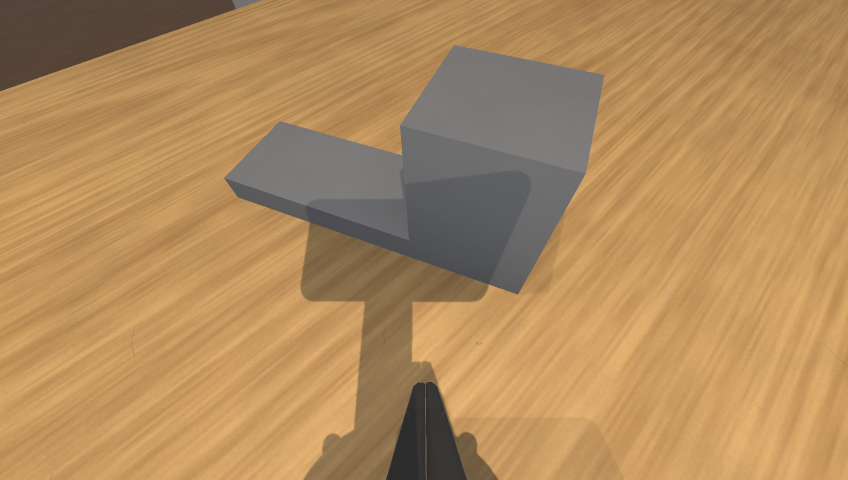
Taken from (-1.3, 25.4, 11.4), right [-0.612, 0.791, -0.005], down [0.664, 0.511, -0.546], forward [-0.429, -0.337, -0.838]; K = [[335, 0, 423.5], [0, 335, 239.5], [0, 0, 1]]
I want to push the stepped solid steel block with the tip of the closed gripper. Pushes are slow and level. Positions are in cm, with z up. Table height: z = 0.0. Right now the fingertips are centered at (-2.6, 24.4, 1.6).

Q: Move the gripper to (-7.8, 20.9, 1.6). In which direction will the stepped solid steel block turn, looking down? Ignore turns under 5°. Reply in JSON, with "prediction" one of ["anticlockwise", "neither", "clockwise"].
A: {"prediction": "neither"}

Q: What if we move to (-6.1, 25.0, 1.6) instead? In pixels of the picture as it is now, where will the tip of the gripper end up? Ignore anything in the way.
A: (512, 303)

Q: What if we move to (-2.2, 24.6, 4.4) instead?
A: (421, 382)

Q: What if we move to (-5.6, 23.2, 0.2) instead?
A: (451, 299)
